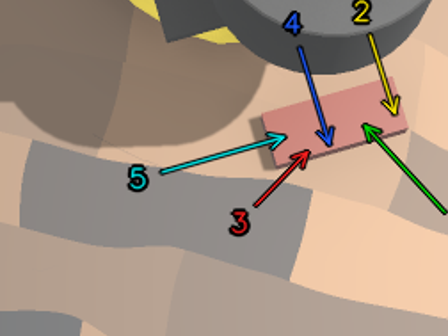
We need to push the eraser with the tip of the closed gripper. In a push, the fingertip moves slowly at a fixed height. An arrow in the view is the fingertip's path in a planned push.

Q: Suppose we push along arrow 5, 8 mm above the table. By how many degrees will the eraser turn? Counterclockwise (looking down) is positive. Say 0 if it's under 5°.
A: 0
